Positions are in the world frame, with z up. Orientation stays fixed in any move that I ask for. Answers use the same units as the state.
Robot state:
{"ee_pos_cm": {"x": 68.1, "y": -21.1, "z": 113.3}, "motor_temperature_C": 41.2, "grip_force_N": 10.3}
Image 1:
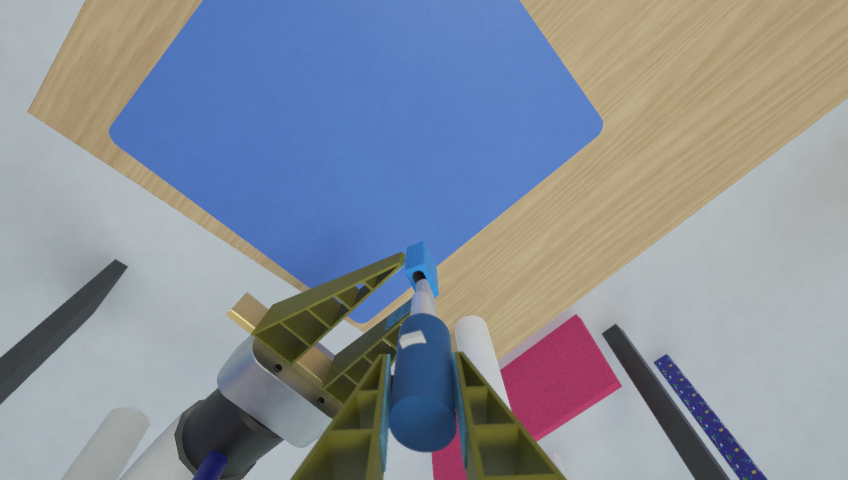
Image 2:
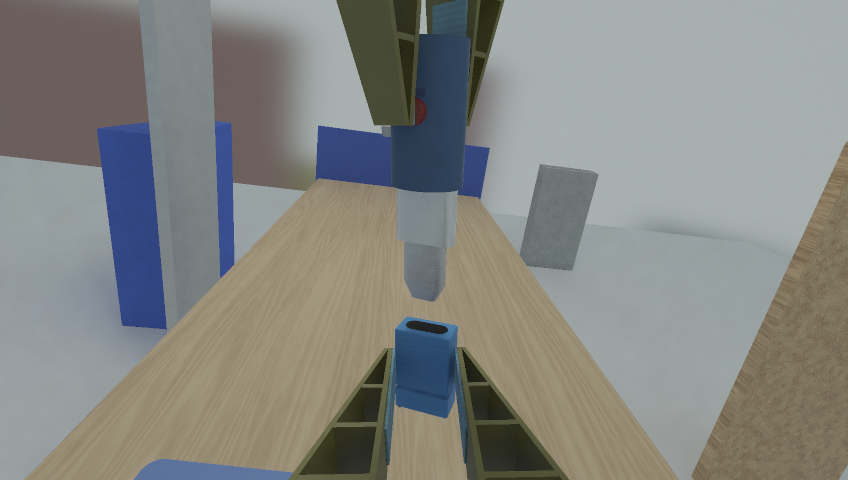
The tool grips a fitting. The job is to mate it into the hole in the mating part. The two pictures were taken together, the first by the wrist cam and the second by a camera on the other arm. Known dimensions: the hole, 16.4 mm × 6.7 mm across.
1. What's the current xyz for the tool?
{"x": 68.1, "y": -21.1, "z": 113.3}
